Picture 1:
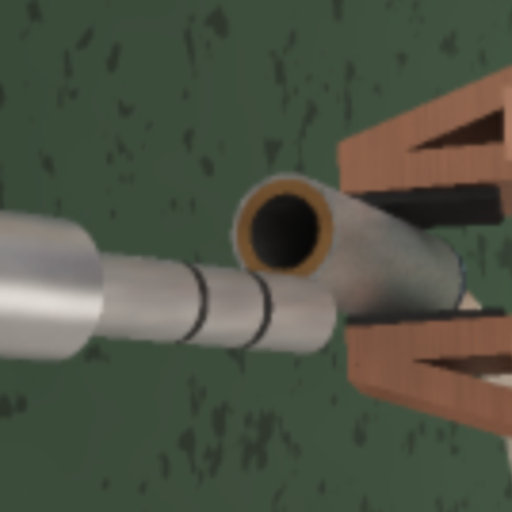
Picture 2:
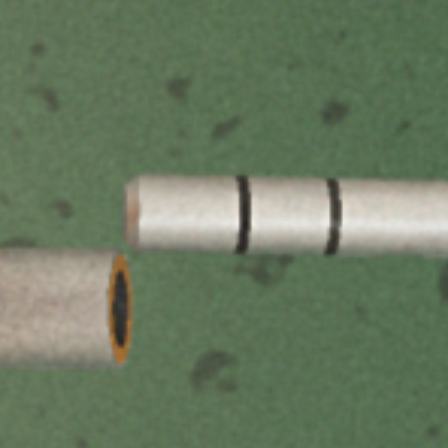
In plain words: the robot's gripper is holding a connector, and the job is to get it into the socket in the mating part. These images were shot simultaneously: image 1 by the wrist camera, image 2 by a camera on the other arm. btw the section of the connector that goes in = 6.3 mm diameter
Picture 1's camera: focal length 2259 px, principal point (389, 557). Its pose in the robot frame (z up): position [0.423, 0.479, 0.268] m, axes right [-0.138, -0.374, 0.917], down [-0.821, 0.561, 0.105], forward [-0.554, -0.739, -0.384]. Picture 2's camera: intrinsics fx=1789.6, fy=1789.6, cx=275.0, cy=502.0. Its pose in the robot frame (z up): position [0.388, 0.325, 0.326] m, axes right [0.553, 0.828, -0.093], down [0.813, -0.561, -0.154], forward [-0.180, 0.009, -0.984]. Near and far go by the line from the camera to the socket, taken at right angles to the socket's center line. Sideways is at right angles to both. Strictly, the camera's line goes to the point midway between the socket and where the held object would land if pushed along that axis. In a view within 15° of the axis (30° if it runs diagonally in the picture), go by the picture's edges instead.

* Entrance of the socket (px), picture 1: (284, 232)
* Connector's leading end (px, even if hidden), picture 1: (314, 316)
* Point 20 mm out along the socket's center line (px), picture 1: (179, 191)
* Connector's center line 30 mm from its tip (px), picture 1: (53, 289)
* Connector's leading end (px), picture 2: (124, 212)
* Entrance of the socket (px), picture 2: (120, 309)
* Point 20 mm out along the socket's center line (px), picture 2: (359, 310)
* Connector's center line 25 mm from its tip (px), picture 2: (420, 218)
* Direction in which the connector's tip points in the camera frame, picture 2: [-0.98, 0.01, -0.18]
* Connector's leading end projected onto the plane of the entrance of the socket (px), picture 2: (114, 212)
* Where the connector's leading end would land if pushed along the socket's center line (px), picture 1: (317, 317)
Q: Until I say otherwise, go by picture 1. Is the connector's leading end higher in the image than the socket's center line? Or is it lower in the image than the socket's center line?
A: Lower
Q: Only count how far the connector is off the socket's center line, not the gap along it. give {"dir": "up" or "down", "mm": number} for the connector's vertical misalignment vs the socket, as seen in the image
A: {"dir": "down", "mm": 5.9}
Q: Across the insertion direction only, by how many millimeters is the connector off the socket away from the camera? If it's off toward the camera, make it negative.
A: -5.5 mm
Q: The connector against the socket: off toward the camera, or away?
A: toward the camera
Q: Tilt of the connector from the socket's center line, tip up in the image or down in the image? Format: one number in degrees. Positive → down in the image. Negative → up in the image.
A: -8
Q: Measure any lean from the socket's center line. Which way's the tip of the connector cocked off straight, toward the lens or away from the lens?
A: Toward
